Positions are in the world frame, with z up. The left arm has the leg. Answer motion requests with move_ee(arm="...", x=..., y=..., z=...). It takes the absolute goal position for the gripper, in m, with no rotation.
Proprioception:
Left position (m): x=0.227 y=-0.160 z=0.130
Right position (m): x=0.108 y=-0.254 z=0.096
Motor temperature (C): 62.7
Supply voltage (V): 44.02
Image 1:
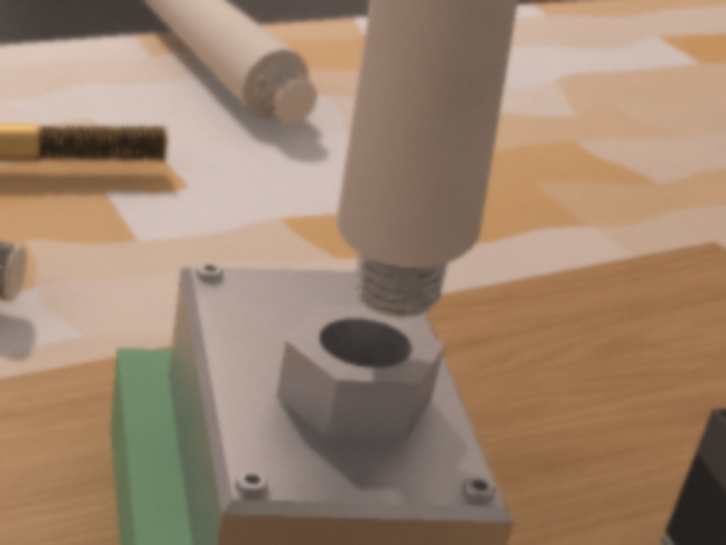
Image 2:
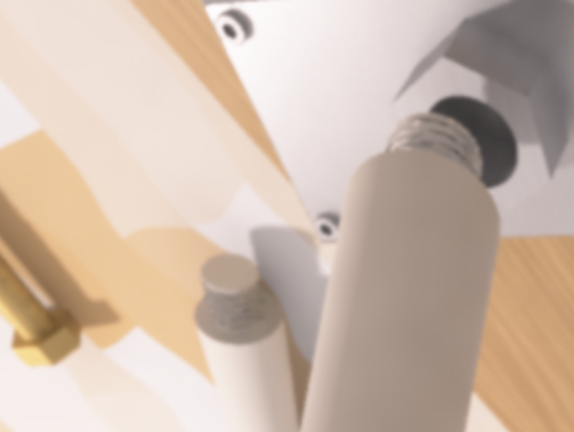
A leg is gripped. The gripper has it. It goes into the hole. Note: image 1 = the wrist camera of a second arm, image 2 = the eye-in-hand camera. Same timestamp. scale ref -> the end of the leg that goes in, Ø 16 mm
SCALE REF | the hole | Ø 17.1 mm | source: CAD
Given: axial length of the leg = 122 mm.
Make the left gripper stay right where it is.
move_ee(arm="left", x=0.227, y=-0.160, z=0.130)

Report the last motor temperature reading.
62.7 C

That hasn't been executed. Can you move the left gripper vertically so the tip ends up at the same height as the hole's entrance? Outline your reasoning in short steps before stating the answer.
Now at x=0.227 y=-0.160 z=0.130
Move by x=0.000 y=0.000 z=-0.010
x: 0.227 + 0.000 = 0.227
y: -0.160 + 0.000 = -0.160
z: 0.130 - 0.010 = 0.120
Answer: move_ee(arm="left", x=0.227, y=-0.160, z=0.120)
